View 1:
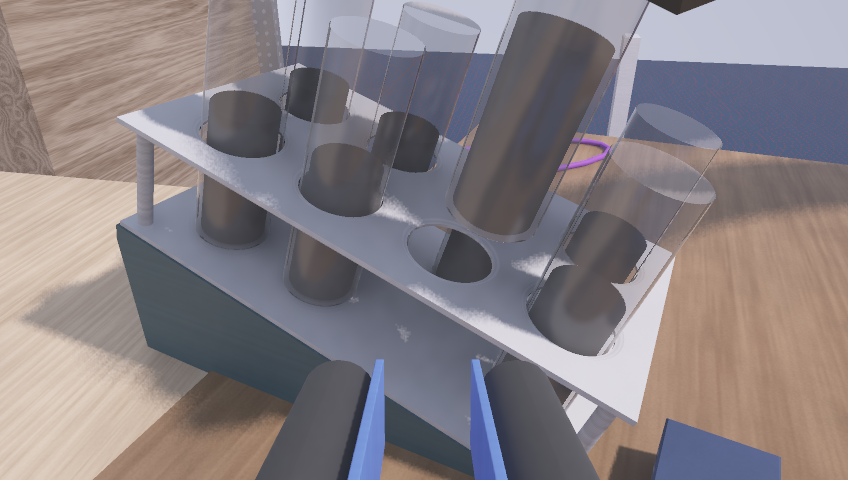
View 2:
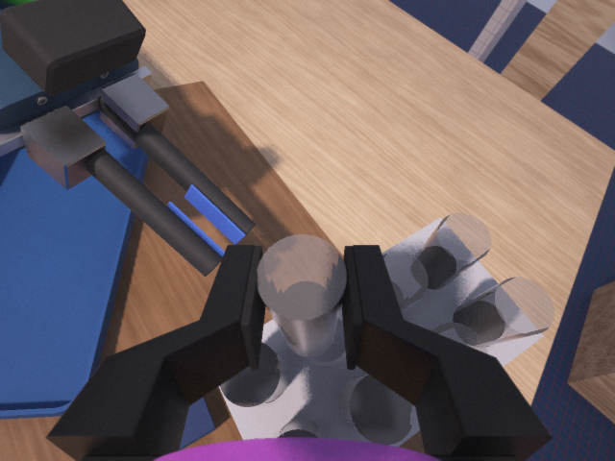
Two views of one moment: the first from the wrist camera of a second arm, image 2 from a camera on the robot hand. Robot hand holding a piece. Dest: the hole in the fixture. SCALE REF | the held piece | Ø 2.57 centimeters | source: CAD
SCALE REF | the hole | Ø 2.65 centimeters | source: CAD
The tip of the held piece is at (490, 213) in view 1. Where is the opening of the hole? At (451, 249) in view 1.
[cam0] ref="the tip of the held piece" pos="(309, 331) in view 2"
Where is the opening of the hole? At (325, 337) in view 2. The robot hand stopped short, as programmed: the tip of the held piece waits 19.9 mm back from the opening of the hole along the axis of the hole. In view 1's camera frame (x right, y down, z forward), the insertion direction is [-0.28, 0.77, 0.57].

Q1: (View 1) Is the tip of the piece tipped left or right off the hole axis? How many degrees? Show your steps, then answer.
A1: Tip at (490, 213)
50 mm back along its center line: (568, 28)
If it were straight, that would be at (570, 27)
The difference has a component of 1.8 px left
At about 4.73 px/mm, that's 1.8 / 4.73 = 0.4 mm
Its rear end leans asin(0.4 / 50) = 0° that way
So: 0 degrees

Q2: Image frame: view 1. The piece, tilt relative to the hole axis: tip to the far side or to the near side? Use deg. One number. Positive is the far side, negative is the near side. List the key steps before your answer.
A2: If it were straight, the piece would be seen about 60° from end-on
It's seen about 58° from end-on
Its rear end leans 60 - 58 = 2° to the near side, so its tip points to the far side
So: 2

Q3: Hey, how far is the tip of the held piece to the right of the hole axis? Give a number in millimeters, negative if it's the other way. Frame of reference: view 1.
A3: 6.2

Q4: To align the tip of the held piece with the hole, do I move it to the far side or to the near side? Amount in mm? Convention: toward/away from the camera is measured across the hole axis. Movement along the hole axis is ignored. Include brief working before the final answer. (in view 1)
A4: Tip at (490, 213), hole at (451, 249)
Gap along the axis ≈ 19.9 mm
Pushed straight in, it lands at (466, 269)
Its miss has a component of 12.4 px to the near side
Scale that way ≈ 2.03 px/mm
Offset = 12.4 / 2.03 = 6.1 mm
So: 6.1 mm to the far side

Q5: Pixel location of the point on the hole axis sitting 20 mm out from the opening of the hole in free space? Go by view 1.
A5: (473, 193)

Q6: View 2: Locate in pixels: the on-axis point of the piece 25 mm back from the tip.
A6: (308, 321)

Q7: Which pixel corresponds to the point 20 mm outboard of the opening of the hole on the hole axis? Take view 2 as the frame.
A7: (326, 331)

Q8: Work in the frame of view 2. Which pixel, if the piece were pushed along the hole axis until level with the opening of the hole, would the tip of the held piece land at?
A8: (309, 336)
